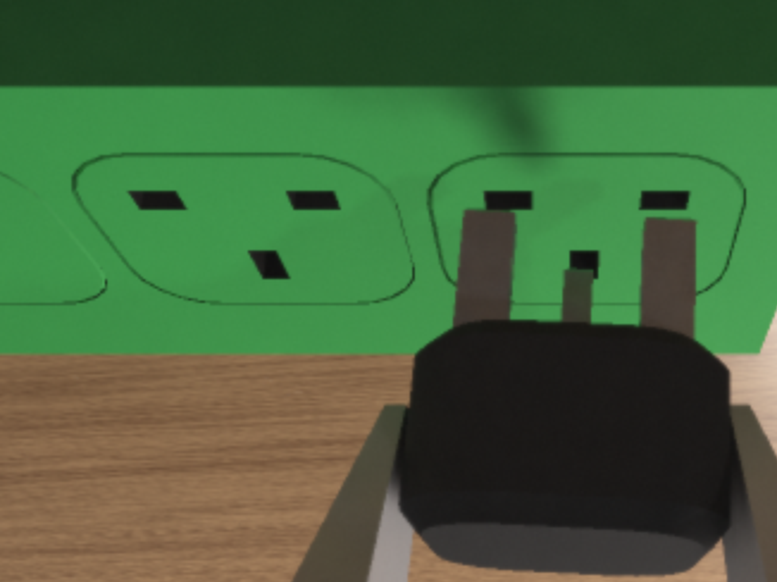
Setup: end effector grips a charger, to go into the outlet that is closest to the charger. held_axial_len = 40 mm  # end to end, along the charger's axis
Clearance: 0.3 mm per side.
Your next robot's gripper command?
Swing the charger's rear end 3.1 degrees right and 5.3 degrees toward the camera, pivoting on its leading end. Move the charger 0.9 mm right and 13.5 mm away from the camera. Then guide it straight in.
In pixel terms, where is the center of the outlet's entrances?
(585, 238)
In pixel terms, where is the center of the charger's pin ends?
(579, 255)
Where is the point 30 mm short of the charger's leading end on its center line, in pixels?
(567, 474)
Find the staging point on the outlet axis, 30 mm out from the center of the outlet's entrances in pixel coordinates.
(586, 422)
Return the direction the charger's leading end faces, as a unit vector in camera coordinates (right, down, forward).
[0.05, -0.95, 0.30]
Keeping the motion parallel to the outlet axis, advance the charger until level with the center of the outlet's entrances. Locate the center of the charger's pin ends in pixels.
(578, 183)
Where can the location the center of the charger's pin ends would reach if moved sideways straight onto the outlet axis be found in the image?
(585, 306)
